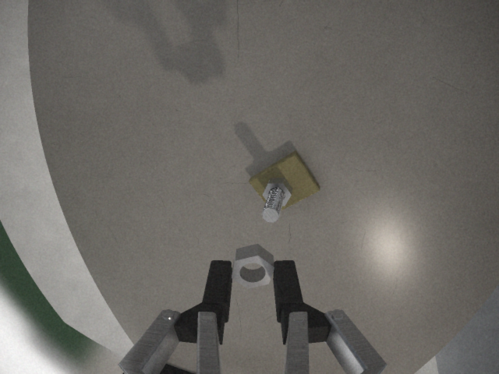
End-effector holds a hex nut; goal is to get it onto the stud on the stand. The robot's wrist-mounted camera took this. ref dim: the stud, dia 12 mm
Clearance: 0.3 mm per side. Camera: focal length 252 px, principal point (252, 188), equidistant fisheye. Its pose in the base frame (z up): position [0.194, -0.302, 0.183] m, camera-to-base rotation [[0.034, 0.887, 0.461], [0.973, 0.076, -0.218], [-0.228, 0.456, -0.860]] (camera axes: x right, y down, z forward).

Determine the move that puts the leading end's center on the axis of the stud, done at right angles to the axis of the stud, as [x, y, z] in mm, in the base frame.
[0.1, 1.8, 0.0]
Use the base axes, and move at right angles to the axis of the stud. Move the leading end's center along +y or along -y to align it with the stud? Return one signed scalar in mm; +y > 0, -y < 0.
1.8
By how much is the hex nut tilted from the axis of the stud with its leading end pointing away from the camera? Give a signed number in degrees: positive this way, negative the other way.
9.3
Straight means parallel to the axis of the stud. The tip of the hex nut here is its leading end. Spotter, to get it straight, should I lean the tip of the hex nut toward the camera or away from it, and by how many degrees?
Toward the camera, 9.3°
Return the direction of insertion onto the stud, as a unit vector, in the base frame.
[0.00, 0.00, -1.00]
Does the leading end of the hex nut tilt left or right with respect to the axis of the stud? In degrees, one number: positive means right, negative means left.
-11.3
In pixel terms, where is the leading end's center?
(252, 260)
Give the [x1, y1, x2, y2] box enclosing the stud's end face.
[261, 208, 279, 222]
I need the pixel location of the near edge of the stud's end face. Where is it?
(272, 208)
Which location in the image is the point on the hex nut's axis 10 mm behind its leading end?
(252, 272)
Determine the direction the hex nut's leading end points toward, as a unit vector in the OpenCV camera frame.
[0.00, -0.37, 0.93]
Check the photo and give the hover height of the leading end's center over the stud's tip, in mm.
43.1 mm
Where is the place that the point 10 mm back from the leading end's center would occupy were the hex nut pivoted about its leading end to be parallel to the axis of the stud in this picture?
(247, 273)
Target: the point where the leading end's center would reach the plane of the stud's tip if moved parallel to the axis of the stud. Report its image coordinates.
(267, 215)
